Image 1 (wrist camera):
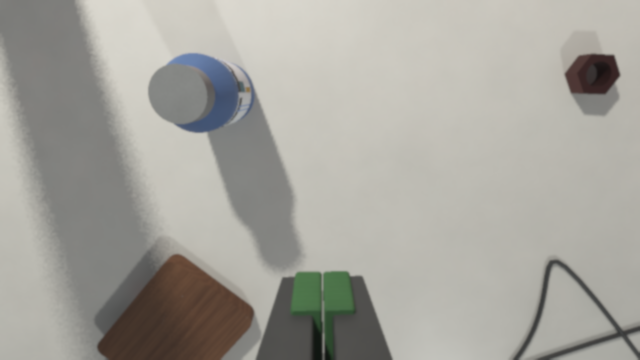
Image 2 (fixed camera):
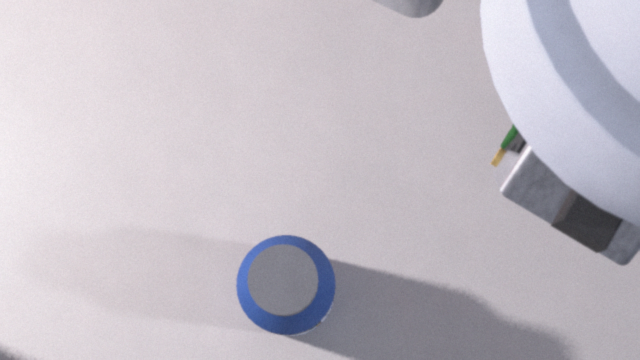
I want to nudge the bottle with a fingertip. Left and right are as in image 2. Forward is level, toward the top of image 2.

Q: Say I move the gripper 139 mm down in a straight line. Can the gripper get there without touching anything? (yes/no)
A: yes
